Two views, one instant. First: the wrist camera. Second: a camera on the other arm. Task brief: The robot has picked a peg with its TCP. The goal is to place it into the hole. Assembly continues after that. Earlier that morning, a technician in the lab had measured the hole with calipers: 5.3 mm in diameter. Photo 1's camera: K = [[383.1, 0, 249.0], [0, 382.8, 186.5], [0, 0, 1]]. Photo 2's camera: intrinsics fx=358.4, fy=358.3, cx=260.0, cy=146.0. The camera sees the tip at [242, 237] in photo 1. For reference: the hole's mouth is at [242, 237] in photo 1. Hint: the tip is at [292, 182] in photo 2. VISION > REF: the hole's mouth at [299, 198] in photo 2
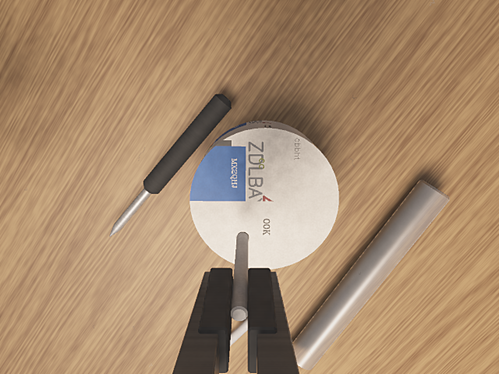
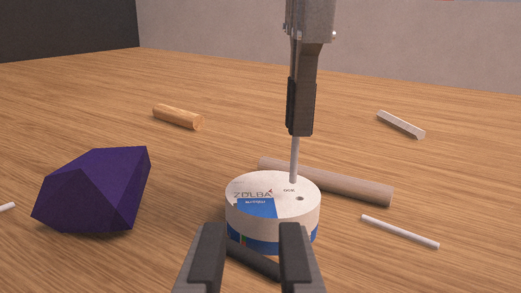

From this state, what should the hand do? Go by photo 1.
Shift the peg 5 mm further from the camera. Then slide it straight in.
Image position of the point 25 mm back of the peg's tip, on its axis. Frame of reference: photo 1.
[241, 268]
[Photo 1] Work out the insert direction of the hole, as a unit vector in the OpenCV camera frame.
[0.00, -0.28, 0.96]
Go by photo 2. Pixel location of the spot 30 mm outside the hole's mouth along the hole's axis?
[302, 154]
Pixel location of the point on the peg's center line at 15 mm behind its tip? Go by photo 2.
[294, 160]
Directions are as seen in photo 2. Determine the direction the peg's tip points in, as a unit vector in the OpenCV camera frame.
[-0.03, 0.92, 0.38]
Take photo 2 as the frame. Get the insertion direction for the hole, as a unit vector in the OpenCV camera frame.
[-0.03, 0.92, 0.38]
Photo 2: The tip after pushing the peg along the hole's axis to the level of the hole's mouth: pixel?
[291, 198]
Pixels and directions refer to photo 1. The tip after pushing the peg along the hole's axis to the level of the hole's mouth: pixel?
[242, 226]
